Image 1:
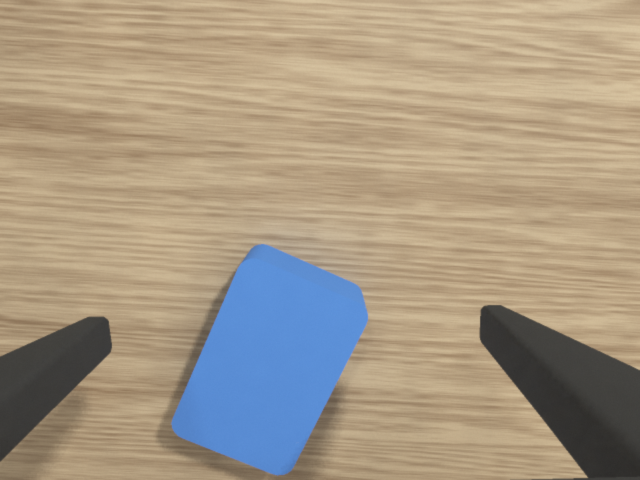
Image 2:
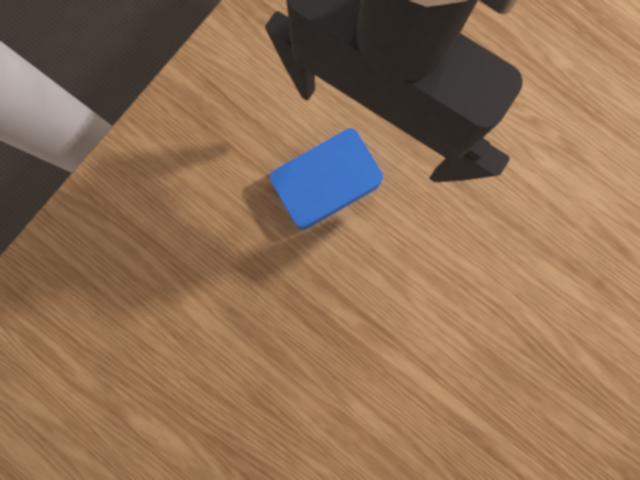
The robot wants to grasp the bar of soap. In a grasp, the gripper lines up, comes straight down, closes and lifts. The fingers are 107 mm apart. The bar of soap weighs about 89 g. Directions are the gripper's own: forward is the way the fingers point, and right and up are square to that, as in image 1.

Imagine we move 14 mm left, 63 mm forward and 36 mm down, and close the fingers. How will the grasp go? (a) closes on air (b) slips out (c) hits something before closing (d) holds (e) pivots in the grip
d
